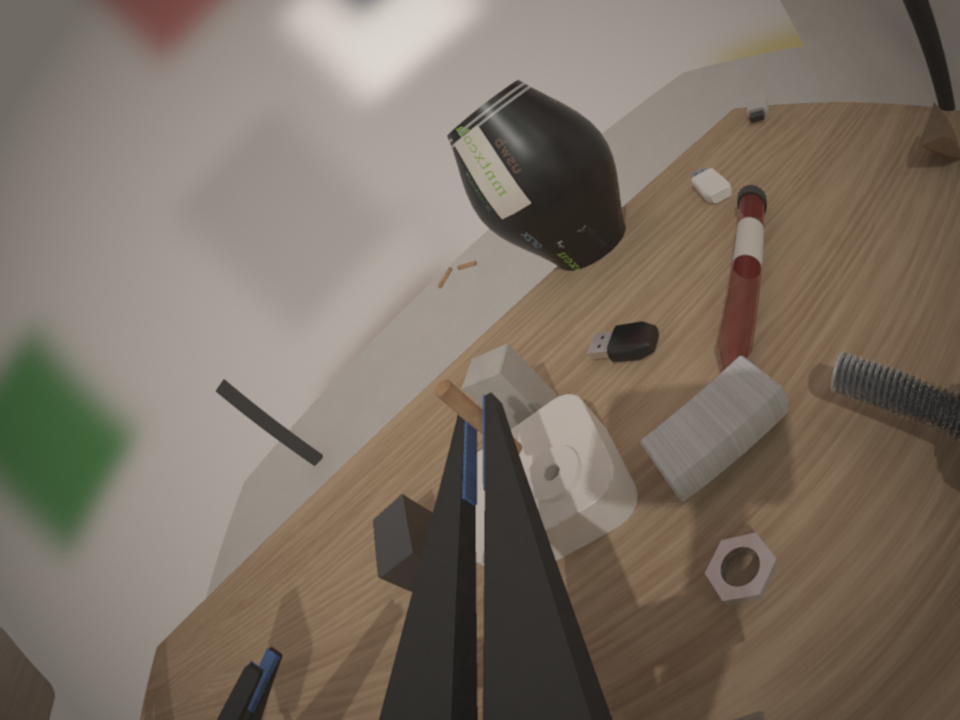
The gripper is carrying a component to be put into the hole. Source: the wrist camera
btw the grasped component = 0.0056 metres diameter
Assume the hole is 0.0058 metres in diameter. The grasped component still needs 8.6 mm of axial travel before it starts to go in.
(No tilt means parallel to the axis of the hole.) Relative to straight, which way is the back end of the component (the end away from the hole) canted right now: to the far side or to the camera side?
Camera side

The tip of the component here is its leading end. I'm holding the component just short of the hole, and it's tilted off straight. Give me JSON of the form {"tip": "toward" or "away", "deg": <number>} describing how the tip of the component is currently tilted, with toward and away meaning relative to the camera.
{"tip": "away", "deg": 4}

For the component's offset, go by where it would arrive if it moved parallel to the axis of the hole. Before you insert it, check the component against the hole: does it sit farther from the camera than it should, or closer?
Farther

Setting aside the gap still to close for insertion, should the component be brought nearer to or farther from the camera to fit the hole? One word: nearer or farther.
nearer

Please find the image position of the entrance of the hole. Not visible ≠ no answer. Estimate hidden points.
(551, 471)

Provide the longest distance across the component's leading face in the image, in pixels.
13 px

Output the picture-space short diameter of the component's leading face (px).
9 px

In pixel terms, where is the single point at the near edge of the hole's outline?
(556, 475)

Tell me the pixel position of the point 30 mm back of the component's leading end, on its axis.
(455, 399)

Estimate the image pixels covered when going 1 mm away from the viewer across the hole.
2.2

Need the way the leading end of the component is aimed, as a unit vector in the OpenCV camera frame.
[0.61, 0.61, 0.50]

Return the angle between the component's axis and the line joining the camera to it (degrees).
47 deg

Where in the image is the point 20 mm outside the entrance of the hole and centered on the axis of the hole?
(513, 439)

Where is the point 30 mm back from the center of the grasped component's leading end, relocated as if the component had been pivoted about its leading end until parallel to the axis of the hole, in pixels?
(452, 396)

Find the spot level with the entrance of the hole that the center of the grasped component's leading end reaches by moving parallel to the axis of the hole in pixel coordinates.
(531, 463)
